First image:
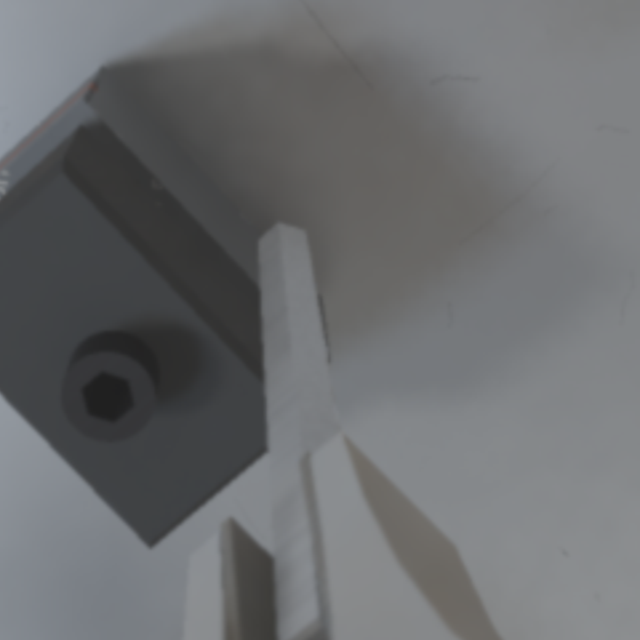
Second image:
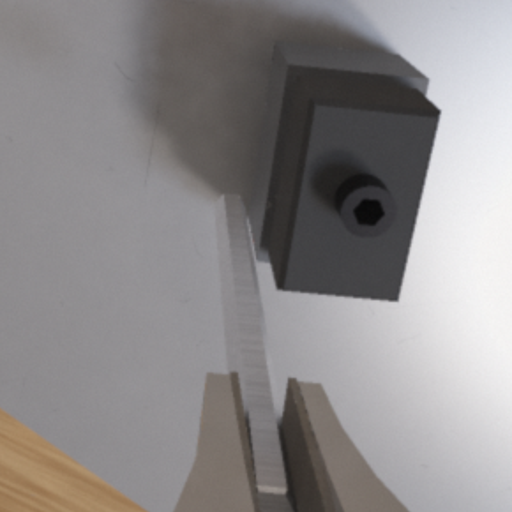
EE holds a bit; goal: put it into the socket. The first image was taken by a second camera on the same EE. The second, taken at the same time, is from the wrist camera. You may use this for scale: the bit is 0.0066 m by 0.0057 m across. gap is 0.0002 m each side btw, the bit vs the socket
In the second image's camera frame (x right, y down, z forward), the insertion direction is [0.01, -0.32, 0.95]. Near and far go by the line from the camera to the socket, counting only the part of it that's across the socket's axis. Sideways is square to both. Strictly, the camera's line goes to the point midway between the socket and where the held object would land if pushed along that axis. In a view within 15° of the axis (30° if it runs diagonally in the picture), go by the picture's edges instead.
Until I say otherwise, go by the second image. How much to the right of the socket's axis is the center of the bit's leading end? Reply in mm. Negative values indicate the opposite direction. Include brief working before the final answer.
Tip at (229, 205), socket at (368, 212)
Gap along the axis ≈ 3.0 mm
Pushed straight in, it lands at (228, 200)
Its miss has a component of 127.8 px left
Scale that way ≈ 4.76 px/mm
Offset = 127.8 / 4.76 = 26.8 mm
Answer: -26.8

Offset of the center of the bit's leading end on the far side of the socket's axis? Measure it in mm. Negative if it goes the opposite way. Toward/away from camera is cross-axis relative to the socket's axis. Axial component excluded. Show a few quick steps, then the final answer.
The second image: tip at (229, 205), socket at (368, 212)
The first image: tip at (284, 247), socket at (108, 397)
Let g be the gap along the axis, d the offset away from the second image's camera, and s the offset to the right in the second image
s ≈ -26.9 mm
In the second image it looks -14.2 mm out along the axis: 0.46 g + 0.88 d + 0.15 s = -14.2
In the first image it looks 15.9 mm across the axis (right is positive): -0.99 d - 0.11 s = 15.9
Solving: g = 2.9 mm, d = -13.1 mm
Answer: -13.1

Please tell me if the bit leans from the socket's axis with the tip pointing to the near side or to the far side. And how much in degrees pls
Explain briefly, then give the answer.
Tip at (229, 205)
50 mm back along its center line: (246, 337)
If it were straight, that would be at (250, 340)
The difference has a component of 3.5 px to the near side
At about 5.9 px/mm, that's 3.5 / 5.9 = 0.6 mm
Its rear end leans asin(0.6 / 50) = 1° that way, so its tip points to the far side
Answer: far side, 1°
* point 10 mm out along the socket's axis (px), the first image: (99, 432)
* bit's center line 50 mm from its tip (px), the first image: (304, 427)
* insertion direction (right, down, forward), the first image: [0.07, -0.17, 0.98]
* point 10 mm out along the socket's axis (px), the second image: (380, 232)
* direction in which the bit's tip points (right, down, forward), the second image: [0.03, -0.31, 0.95]
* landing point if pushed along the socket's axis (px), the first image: (283, 240)

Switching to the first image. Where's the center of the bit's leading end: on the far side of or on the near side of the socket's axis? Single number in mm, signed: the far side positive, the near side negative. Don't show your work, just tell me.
-23.0

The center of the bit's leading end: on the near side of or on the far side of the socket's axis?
near side
